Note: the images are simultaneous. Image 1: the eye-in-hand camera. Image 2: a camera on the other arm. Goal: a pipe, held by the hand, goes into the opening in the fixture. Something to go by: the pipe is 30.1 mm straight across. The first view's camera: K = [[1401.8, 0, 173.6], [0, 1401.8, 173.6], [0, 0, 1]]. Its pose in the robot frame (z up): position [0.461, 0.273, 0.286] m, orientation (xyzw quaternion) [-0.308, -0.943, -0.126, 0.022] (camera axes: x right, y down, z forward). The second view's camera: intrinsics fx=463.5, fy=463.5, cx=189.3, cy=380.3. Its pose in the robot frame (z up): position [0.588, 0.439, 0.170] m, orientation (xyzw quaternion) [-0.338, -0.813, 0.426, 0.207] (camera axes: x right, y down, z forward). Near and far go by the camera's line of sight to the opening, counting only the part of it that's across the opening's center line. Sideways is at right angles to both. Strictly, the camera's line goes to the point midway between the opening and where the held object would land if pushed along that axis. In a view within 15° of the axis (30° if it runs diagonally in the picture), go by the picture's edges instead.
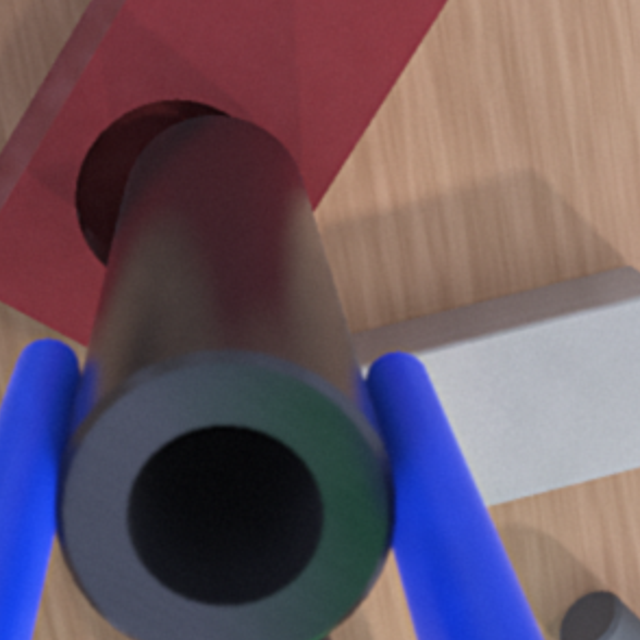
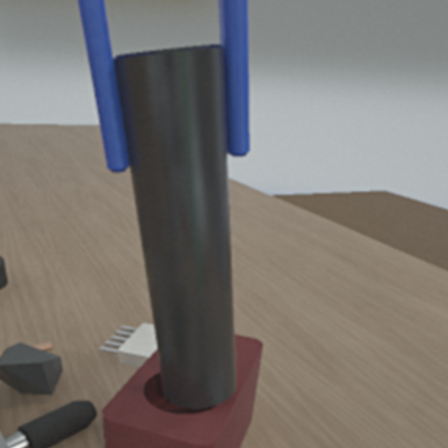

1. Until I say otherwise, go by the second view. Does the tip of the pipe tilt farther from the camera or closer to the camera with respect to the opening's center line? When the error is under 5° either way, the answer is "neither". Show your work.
Tip at (199, 385)
50 mm back along its center line: (188, 268)
If it were straight, that would be at (208, 267)
The difference has a component of 1.4 px closer to the camera
At about 1.0 px/mm, that's 1.4 / 1.0 = 1.4 mm
Its back end leans asin(1.4 / 50) = 2° that way, so its tip points farther from the camera
So: neither
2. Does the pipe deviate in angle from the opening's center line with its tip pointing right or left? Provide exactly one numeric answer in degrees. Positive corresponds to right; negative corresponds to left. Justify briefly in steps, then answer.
Tip at (199, 385)
50 mm back along its center line: (188, 268)
If it were straight, that would be at (208, 267)
The difference has a component of 19.6 px left
At about 2.87 px/mm, that's 19.6 / 2.87 = 6.8 mm
Its back end leans asin(6.8 / 50) = 8° that way, so its tip points right
So: 8
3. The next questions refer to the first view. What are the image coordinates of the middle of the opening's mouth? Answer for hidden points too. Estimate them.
(174, 197)
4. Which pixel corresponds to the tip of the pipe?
(215, 204)
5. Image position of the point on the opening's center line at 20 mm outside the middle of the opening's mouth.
(190, 228)
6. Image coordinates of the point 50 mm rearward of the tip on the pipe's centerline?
(218, 297)
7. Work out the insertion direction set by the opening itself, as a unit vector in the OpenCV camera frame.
[-0.12, -0.22, 0.97]
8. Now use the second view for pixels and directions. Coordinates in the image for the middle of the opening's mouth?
(183, 390)
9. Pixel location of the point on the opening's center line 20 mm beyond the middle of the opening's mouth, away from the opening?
(185, 347)
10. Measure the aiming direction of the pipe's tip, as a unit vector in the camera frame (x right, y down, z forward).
[0.09, 0.82, 0.57]
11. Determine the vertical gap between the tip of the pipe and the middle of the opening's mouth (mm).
2.2 mm
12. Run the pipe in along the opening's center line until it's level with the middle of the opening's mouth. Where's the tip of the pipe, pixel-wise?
(199, 390)
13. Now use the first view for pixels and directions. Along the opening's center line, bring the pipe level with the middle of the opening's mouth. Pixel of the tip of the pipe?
(213, 201)
